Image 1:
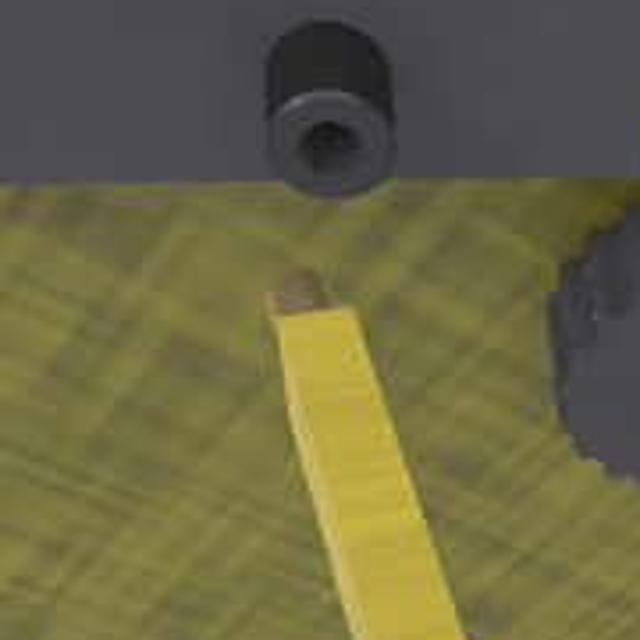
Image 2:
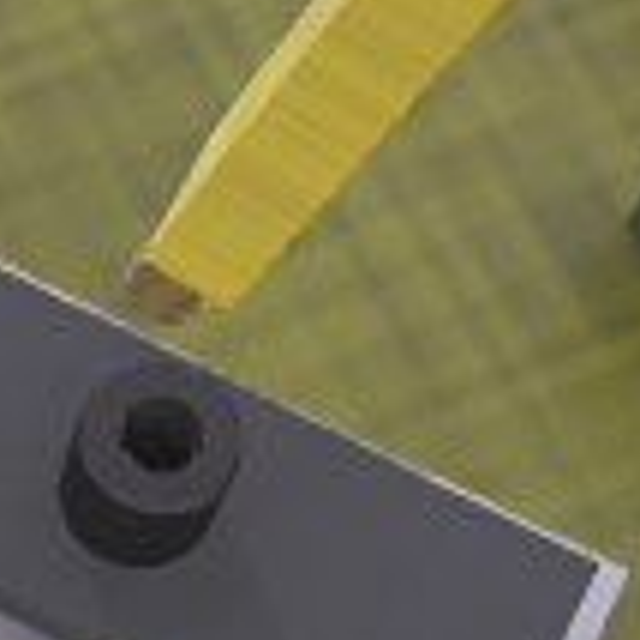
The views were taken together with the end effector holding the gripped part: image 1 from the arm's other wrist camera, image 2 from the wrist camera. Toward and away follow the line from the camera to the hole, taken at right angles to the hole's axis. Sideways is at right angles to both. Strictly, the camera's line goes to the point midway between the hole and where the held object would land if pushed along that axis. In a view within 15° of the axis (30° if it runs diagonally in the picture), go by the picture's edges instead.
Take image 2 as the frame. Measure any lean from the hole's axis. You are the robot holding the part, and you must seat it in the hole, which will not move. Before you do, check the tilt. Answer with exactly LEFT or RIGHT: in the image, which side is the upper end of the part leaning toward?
RIGHT
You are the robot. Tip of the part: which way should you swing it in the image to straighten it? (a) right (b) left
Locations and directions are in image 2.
a
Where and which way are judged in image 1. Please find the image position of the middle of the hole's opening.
[331, 150]
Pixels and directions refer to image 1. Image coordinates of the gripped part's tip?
[298, 294]
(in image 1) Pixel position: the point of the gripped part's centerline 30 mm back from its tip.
[381, 560]
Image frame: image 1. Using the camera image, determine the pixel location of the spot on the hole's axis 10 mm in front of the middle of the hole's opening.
[334, 229]
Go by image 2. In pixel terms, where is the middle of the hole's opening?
[161, 434]
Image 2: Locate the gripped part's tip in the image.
[164, 288]
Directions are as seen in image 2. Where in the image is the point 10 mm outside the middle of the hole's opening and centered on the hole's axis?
[188, 367]
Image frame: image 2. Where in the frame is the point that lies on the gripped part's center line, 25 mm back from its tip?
[343, 70]
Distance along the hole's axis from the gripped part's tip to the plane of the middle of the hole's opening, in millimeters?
17.5 mm
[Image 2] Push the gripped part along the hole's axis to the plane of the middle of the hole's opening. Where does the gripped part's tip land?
[118, 413]
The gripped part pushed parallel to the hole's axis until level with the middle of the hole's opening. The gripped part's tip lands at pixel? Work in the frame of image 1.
[294, 150]
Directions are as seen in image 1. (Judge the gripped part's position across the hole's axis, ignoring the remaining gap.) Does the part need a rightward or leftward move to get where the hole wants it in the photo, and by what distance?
Rightward, 3.1 mm
